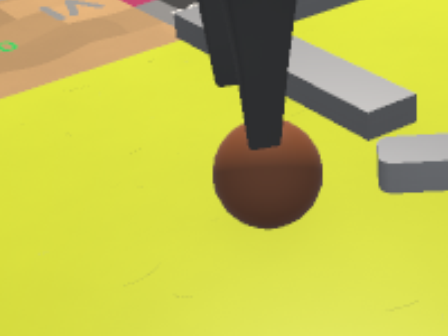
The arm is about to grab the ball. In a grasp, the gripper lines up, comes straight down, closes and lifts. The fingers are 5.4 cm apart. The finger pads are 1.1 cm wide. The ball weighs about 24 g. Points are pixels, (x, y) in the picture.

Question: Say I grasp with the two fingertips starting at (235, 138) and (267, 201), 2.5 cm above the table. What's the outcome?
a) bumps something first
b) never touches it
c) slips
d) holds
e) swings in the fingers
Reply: d
